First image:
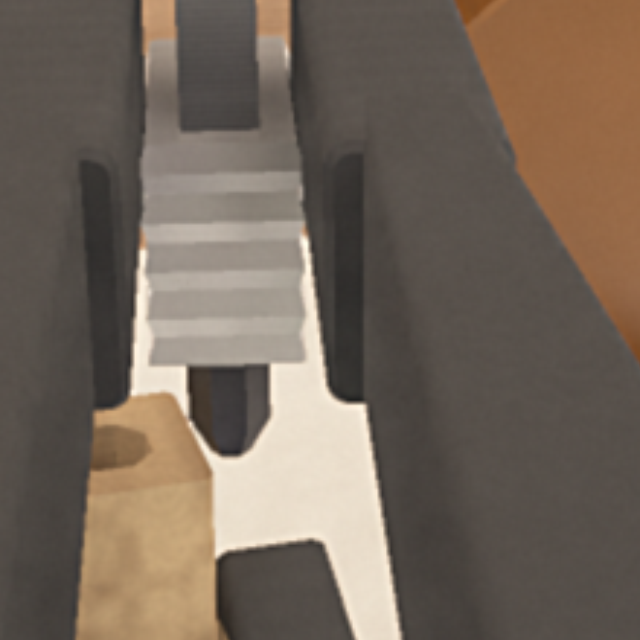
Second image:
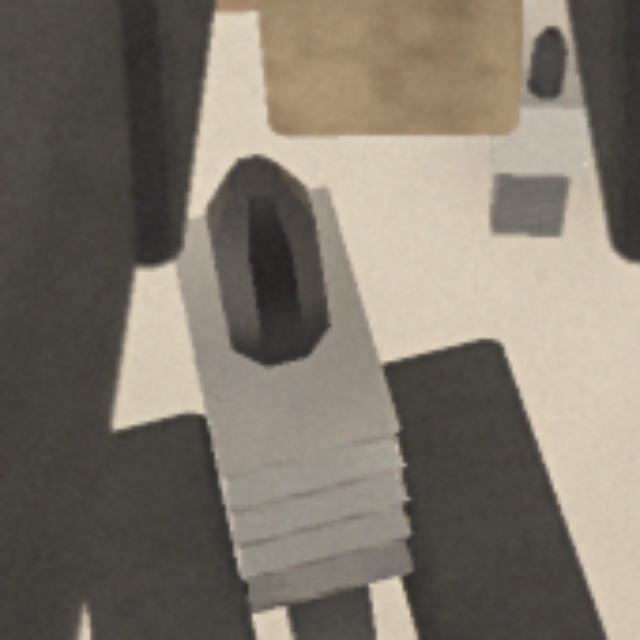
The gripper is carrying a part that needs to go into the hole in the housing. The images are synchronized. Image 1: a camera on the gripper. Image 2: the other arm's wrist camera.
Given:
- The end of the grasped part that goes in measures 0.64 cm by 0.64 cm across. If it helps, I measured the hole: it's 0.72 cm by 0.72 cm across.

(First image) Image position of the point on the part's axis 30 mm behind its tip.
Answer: (218, 94)
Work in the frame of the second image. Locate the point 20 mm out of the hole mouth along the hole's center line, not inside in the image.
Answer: (397, 211)
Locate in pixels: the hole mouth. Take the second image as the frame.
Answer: (392, 32)
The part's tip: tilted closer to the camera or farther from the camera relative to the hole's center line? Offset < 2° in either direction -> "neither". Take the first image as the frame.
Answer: Farther
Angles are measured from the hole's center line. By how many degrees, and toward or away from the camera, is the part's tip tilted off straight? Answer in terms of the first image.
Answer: 8 degrees, away from the camera.
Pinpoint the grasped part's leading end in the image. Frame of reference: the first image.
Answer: (230, 445)
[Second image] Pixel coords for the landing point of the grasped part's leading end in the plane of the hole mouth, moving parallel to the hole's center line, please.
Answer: (250, 147)
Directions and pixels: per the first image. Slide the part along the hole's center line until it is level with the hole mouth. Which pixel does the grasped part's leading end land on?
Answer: (231, 481)
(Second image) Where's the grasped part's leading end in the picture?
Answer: (253, 176)
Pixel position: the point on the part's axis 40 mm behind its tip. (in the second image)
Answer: (314, 552)
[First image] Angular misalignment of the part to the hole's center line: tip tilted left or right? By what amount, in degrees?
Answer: Right, 1°
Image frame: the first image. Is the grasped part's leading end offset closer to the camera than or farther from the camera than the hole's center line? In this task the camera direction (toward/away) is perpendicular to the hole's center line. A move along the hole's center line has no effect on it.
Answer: Closer
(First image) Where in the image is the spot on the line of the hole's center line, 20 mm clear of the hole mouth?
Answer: (98, 212)
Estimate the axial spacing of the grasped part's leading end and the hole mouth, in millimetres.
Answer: 3.1 mm
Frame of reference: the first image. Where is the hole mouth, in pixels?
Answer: (105, 444)
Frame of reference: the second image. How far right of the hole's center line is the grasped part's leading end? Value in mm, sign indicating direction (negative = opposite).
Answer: -8.9
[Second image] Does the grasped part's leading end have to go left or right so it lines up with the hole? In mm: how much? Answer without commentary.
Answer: Right, 8.9 mm
